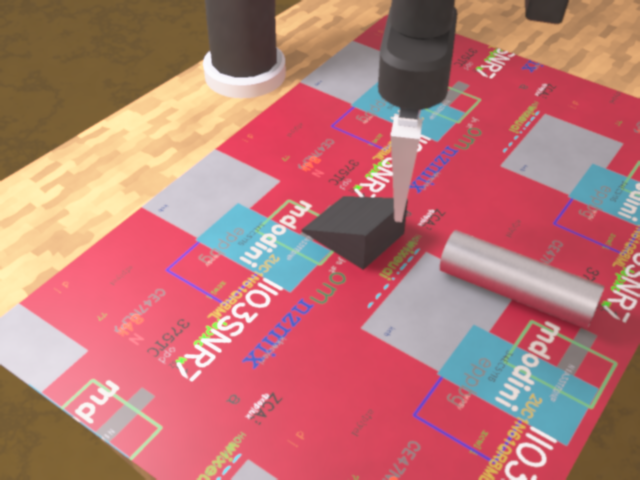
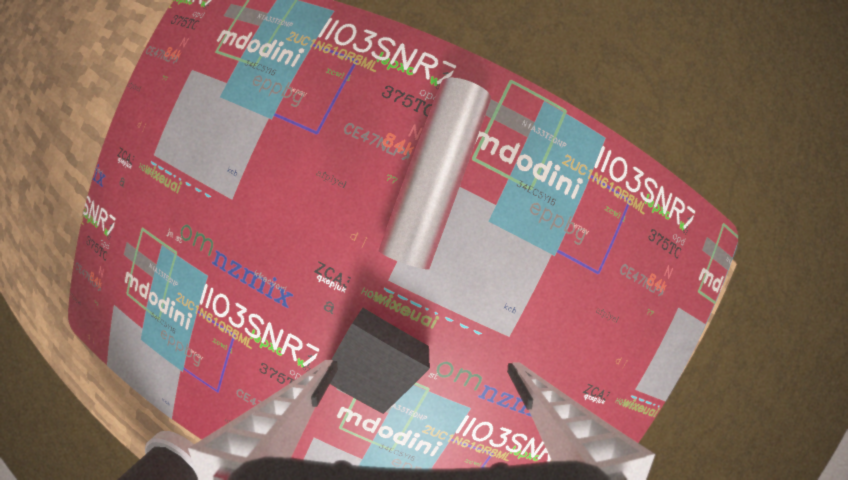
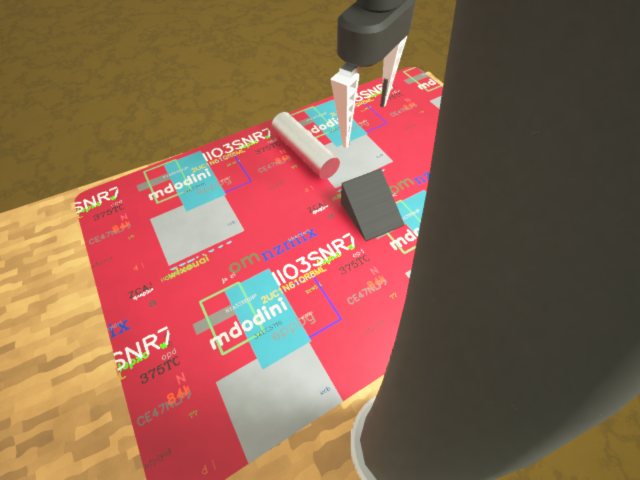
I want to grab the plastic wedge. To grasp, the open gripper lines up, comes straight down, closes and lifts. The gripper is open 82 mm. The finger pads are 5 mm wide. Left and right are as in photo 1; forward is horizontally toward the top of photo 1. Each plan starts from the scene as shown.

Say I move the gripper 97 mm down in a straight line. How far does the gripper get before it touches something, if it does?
About 63 mm

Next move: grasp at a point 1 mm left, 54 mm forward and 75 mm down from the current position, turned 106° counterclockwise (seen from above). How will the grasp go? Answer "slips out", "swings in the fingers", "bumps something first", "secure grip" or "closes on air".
slips out

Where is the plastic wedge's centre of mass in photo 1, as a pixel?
[362, 226]
